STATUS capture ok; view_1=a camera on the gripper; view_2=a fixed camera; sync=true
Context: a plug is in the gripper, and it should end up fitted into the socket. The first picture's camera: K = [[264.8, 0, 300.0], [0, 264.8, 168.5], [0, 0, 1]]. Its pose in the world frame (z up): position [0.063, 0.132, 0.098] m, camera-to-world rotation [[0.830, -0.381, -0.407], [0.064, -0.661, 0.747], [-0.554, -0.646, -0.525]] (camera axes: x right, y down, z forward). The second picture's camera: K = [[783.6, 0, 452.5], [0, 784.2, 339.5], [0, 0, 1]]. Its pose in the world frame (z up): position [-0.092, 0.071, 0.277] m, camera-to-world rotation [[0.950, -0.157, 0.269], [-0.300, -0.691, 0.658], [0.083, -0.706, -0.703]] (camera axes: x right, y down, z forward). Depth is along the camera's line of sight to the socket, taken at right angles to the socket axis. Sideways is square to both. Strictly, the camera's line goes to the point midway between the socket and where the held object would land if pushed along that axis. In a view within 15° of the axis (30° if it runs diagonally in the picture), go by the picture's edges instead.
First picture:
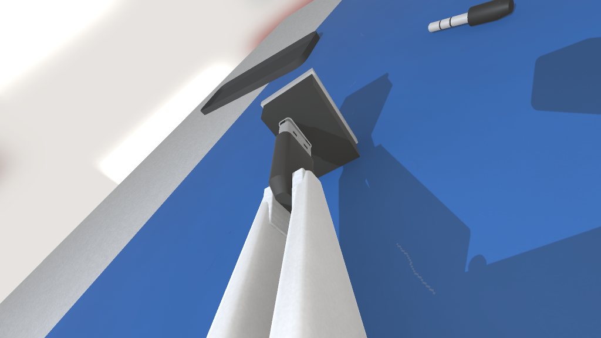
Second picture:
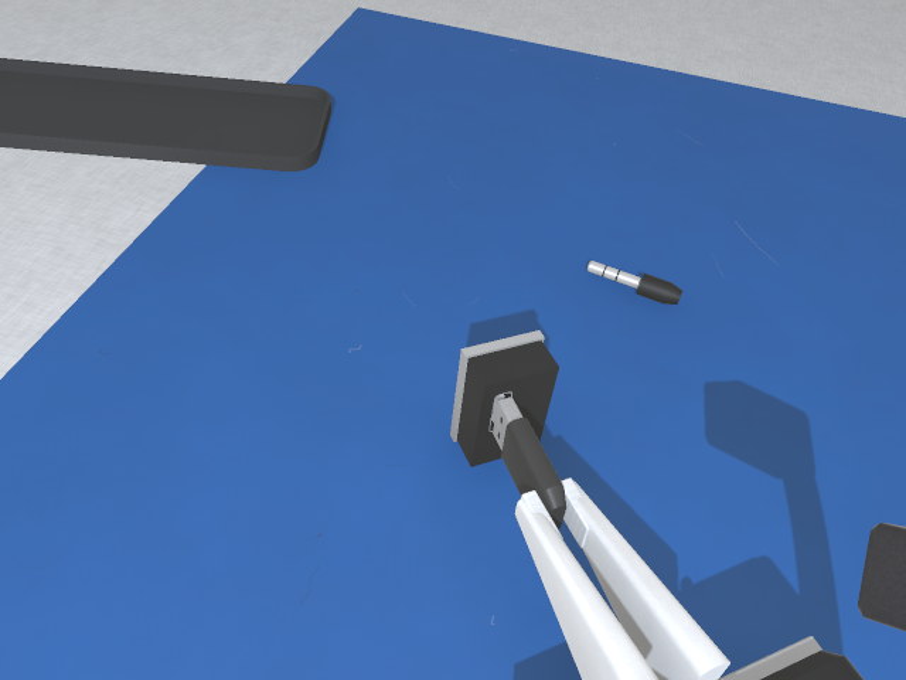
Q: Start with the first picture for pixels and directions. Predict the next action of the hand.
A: It's lined up and straight, so slide it straight in.
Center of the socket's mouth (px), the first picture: (295, 135)
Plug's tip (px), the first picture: (295, 137)
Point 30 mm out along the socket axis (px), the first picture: (295, 169)
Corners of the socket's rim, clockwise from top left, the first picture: (278, 123), (289, 117), (311, 146), (301, 152)
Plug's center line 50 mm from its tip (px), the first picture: (291, 205)
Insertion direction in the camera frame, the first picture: [-0.01, -0.62, 0.78]
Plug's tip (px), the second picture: (502, 415)
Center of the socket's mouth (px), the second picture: (500, 412)
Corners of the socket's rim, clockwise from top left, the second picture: (496, 396), (511, 391), (504, 427), (489, 431)
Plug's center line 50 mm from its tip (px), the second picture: (555, 518)
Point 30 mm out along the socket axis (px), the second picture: (533, 469)
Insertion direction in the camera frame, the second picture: [-0.38, -0.67, 0.63]
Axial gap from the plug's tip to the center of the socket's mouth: 1.8 mm
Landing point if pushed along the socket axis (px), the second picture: (500, 412)
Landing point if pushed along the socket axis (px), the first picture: (295, 135)
